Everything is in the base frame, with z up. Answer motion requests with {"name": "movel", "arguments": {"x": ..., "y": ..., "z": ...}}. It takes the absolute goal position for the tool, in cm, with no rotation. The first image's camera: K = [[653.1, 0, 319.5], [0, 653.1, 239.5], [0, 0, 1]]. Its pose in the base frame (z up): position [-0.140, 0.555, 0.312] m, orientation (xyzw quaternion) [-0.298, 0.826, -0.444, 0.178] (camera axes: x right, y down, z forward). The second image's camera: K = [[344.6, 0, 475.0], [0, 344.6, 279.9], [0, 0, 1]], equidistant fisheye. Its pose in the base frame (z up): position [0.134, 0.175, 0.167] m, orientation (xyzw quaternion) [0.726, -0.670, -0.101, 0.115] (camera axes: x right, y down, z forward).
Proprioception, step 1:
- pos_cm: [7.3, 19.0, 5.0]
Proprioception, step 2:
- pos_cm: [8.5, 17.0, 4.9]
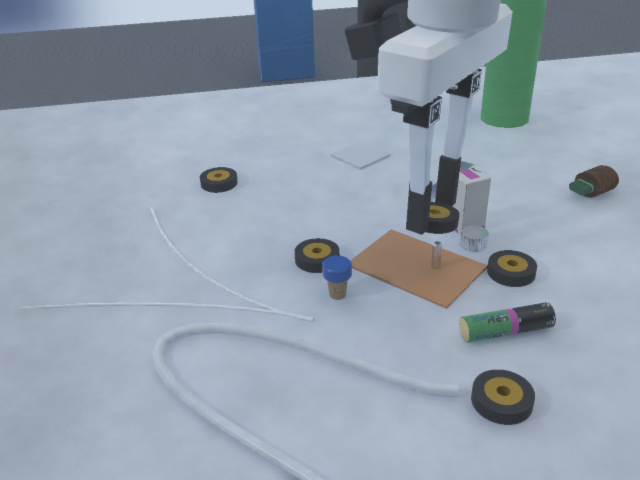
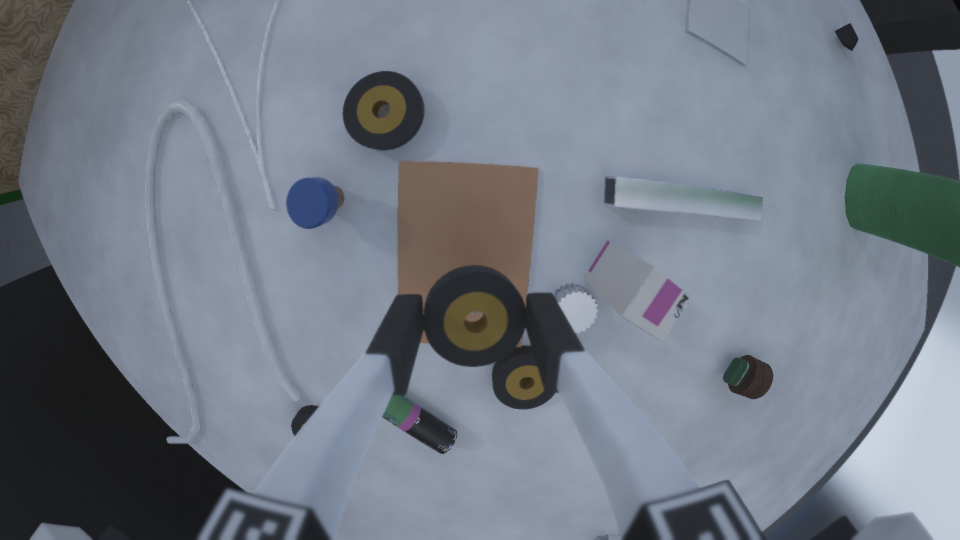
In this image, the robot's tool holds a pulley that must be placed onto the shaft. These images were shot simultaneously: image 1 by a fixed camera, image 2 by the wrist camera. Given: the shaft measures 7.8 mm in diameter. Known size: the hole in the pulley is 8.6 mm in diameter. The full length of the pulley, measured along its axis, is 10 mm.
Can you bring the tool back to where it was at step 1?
{"name": "movel", "arguments": {"x": 7.3, "y": 19.0, "z": 5.0}}
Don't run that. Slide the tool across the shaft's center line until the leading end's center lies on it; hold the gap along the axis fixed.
{"name": "movel", "arguments": {"x": 8.0, "y": 16.9, "z": 4.9}}
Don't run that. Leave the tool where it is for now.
{"name": "movel", "arguments": {"x": 8.5, "y": 17.0, "z": 4.9}}
